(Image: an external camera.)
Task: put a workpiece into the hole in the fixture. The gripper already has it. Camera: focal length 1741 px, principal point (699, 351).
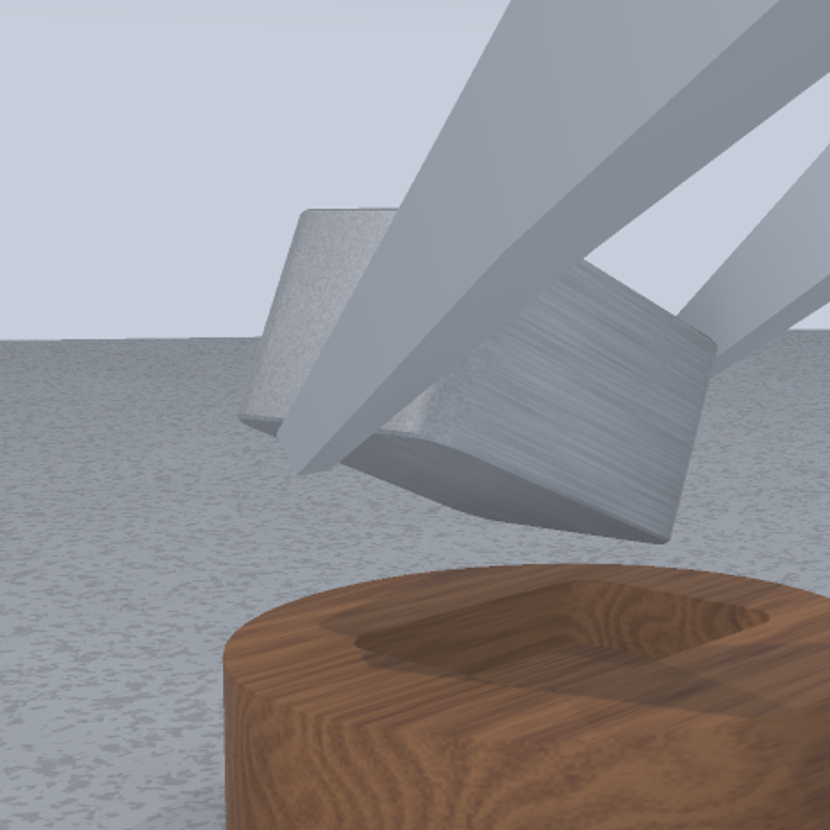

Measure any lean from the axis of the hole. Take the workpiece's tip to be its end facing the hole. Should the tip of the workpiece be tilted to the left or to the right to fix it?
The tip should be tilted to the right.
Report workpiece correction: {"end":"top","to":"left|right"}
{"end":"top","to":"left"}
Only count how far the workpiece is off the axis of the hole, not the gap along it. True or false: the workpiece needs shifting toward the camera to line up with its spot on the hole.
False
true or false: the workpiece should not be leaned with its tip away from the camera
false
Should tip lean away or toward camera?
away
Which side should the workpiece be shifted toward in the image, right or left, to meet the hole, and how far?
Right, 17 mm
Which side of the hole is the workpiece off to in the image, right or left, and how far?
Left, 17 mm
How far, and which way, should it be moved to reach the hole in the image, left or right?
17 mm right
